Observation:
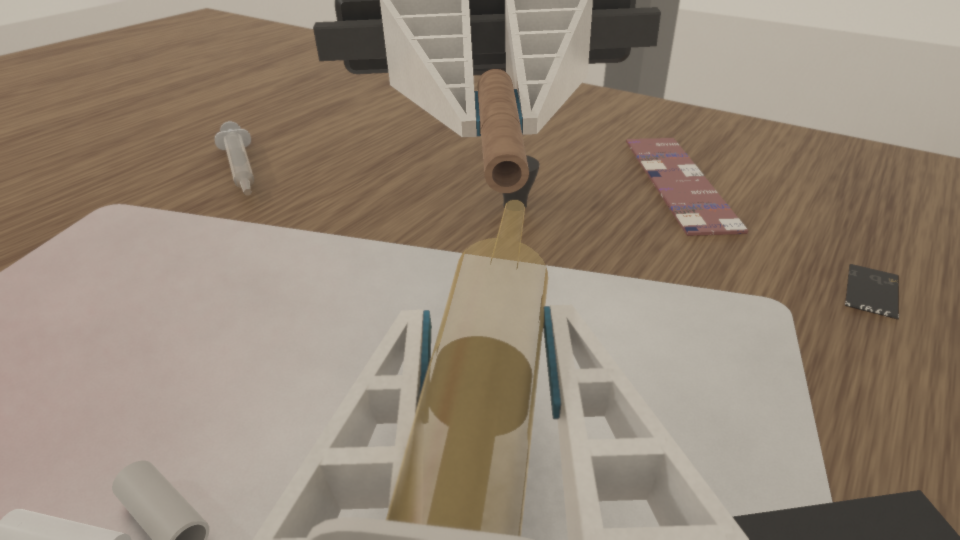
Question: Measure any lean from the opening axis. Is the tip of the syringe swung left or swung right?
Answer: It's swung right.

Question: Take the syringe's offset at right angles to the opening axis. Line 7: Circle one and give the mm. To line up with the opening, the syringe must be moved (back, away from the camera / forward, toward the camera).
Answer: Forward, toward the camera, 1.5 mm

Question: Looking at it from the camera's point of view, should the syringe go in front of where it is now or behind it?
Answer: front

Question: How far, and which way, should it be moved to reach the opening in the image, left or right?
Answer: 0.7 mm left
